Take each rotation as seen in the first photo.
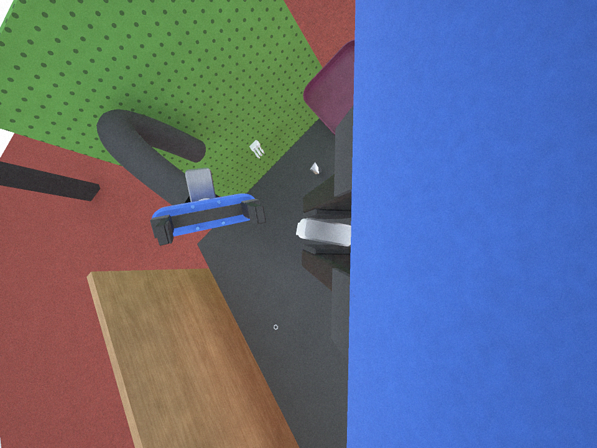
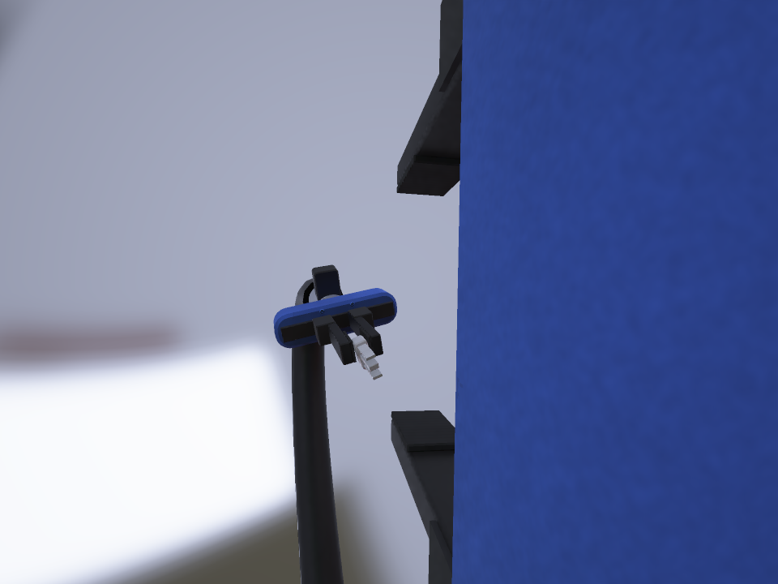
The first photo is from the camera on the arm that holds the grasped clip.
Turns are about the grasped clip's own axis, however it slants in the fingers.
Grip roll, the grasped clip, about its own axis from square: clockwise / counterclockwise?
Clockwise
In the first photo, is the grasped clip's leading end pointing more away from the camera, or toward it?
Away
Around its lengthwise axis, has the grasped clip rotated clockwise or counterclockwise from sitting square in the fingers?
Clockwise
